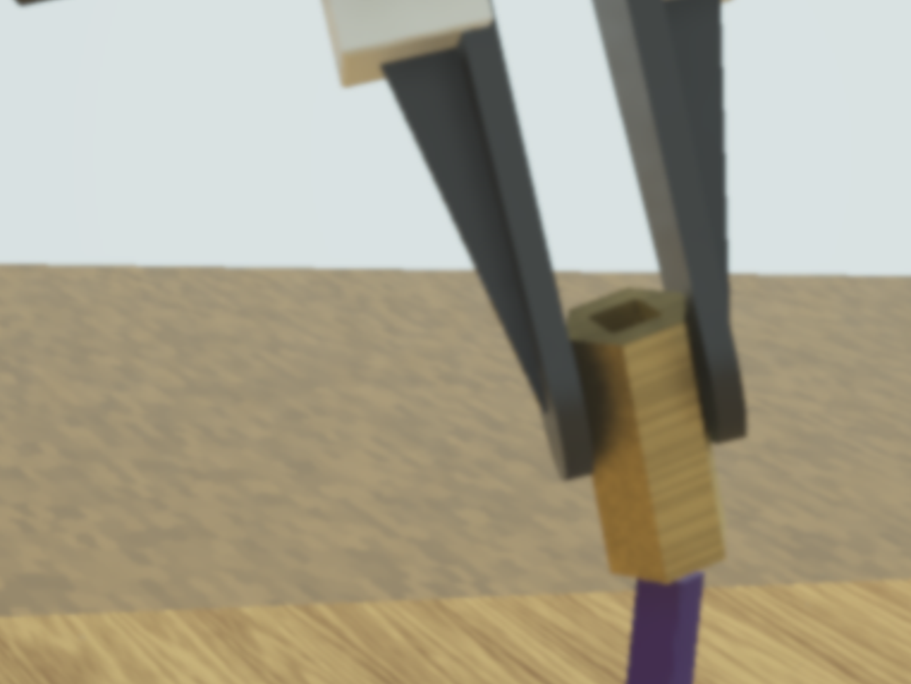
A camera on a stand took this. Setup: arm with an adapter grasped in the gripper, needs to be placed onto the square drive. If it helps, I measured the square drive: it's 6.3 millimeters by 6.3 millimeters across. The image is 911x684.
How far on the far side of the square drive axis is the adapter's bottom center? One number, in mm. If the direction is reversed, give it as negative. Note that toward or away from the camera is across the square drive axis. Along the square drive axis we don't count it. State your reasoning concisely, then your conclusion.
Bottom at [669, 551], square drive at [670, 572]
Gap along the axis ≈ 4.3 mm
Pushed straight on, it lands at [665, 586]
Its miss has a component of 14.6 px towards the camera
Scale that way ≈ 2.25 px/mm
Offset = 14.6 / 2.25 = 6.5 mm
=> -6.5
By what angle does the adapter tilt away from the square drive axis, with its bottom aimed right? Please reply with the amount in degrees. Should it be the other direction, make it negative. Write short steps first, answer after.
Bottom at [669, 551]
30 mm back along its center line: [626, 321]
If it were straight, that would be at [694, 299]
The difference has a component of 65.0 px left
At about 8.73 px/mm, that's 65.0 / 8.73 = 7.4 mm
Its top leans asin(7.4 / 30) = 14° that way, so its bottom points right
=> 14
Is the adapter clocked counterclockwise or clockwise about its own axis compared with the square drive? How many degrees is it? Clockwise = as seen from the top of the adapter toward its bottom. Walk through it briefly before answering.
Across its bottom, its midline runs from [614, 573] to [722, 528]
Matched to the square drive, that would run from [640, 583] to [696, 519]
So it's rolled about 35° clockwise
=> clockwise, 35 degrees
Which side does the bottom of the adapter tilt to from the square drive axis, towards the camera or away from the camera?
away
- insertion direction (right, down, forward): [-0.10, 0.99, 0.12]
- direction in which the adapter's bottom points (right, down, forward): [0.17, 0.92, 0.36]
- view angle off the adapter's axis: 61 degrees
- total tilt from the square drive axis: 21 degrees
